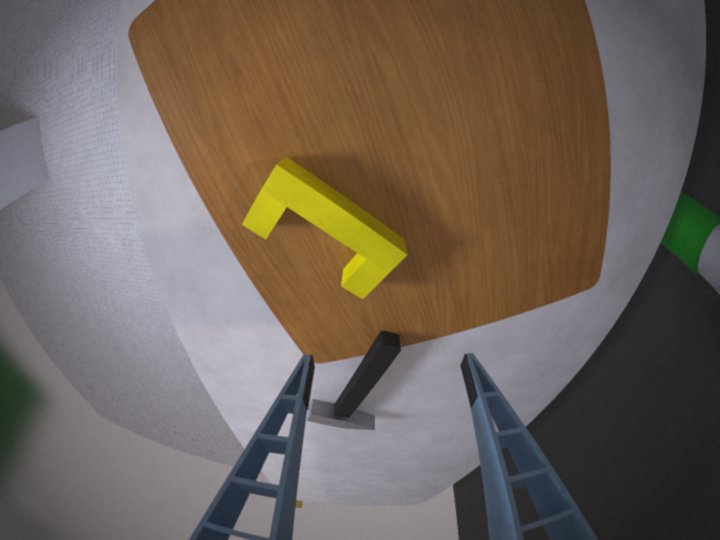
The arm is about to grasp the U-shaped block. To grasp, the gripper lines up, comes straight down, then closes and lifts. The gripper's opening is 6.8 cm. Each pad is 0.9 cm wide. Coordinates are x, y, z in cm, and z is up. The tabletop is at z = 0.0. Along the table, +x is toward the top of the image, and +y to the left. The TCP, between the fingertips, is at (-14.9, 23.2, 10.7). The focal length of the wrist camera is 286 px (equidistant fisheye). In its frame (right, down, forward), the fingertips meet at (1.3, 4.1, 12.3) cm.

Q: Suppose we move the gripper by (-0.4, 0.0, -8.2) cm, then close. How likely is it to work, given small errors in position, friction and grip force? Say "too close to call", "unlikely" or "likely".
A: unlikely
